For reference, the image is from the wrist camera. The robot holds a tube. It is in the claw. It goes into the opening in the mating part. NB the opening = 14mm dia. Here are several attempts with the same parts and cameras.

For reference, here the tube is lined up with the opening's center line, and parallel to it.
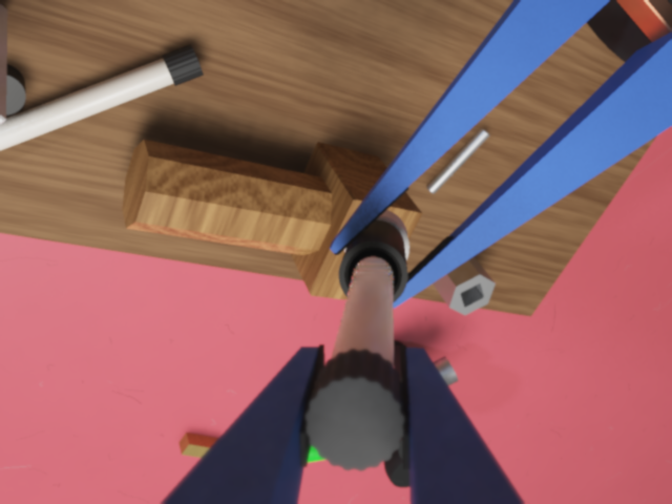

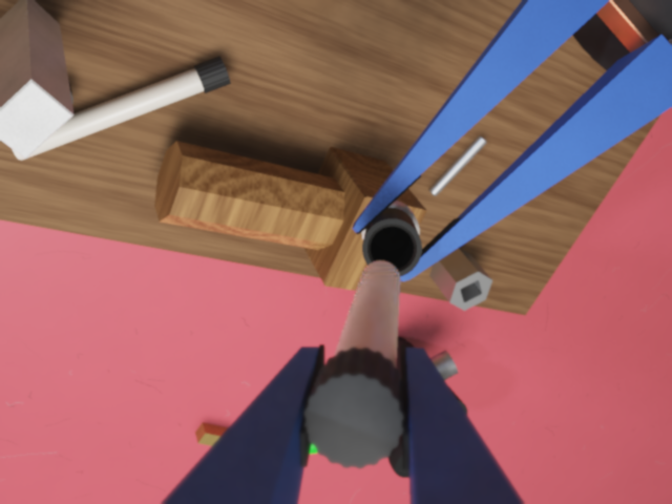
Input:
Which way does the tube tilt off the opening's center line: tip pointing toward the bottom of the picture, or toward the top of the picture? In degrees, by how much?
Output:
up, 1°
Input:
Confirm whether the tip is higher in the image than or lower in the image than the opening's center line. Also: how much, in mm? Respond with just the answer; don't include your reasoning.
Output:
lower, 4 mm
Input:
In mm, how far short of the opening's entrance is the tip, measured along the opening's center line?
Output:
Can't tell exactly from nearly end-on: about 24 to 49 mm. A look from the side would help.

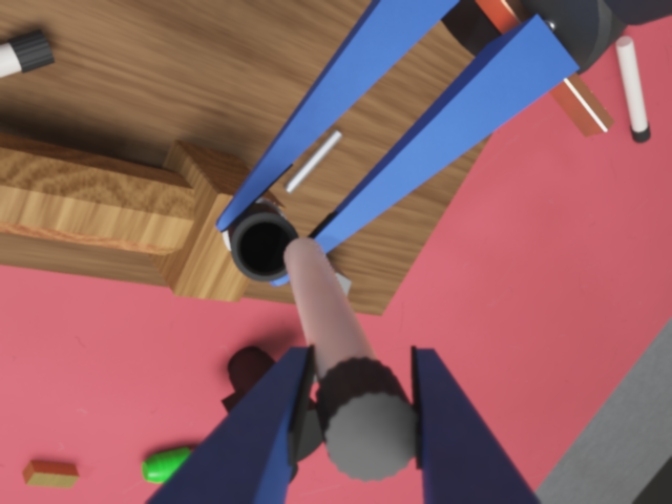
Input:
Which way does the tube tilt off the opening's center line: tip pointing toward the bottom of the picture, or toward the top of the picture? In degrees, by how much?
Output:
up, 7°
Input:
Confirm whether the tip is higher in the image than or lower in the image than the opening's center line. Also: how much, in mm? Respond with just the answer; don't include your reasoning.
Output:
lower, 2 mm
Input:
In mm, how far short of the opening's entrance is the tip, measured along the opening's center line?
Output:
Can't tell exactly from nearly end-on: about 0 to 15 mm. A look from the side would help.

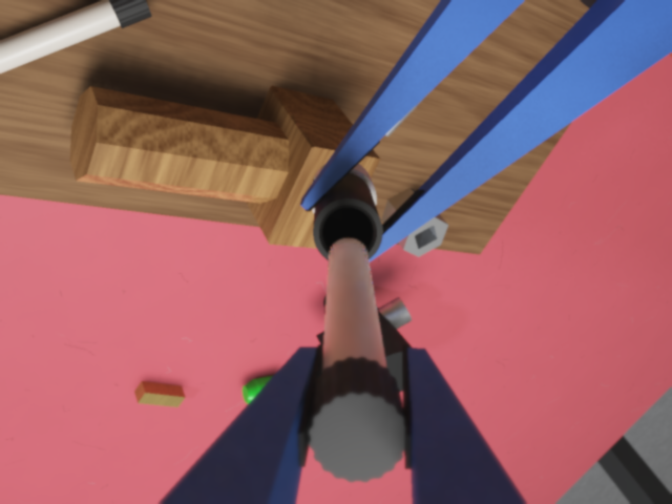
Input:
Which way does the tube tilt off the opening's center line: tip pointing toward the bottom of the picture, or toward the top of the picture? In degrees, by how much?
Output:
down, 1°
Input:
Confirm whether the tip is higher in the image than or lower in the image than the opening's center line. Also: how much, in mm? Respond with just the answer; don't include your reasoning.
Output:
lower, 7 mm
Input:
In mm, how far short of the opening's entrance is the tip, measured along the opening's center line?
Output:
Can't tell exactly from nearly end-on: about 0 to 13 mm. A look from the side would help.
